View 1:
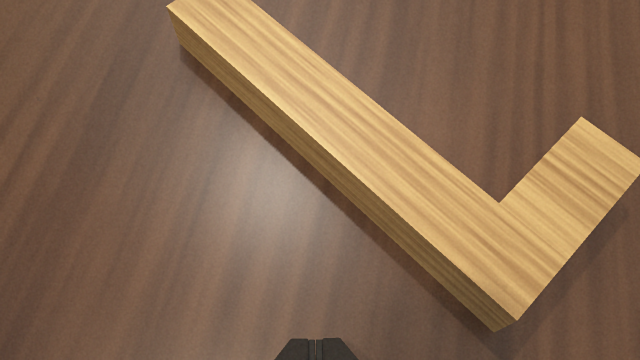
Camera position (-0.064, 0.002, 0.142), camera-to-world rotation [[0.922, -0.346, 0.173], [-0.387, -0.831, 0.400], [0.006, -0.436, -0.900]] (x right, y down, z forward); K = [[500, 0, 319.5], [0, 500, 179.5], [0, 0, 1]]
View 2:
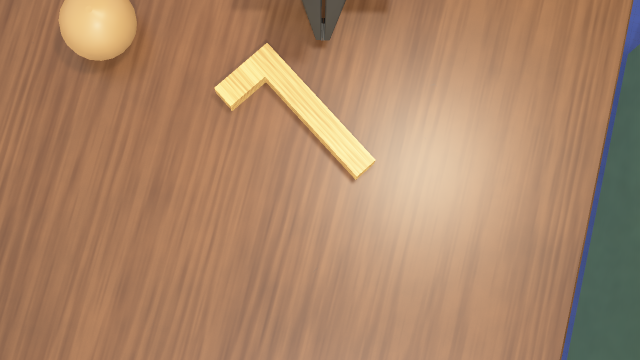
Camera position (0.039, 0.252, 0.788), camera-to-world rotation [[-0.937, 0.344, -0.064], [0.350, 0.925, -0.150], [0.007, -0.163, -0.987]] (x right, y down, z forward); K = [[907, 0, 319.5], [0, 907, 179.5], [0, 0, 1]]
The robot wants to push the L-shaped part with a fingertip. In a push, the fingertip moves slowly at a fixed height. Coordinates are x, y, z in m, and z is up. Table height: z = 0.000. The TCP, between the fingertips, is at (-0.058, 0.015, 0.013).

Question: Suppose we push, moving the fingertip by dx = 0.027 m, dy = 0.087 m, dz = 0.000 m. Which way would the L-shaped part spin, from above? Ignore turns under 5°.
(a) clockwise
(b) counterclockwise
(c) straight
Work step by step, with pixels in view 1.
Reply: The push goes from (315, 358) to (289, 62).
In view 1, it goes mostly up.
The center of mass is at (386, 146). Projected to the push's height, it's at (388, 139).
The push's line passes left of the center of mass.
Pushing up, left of the center of mass, turns it clockwise.
Answer: a
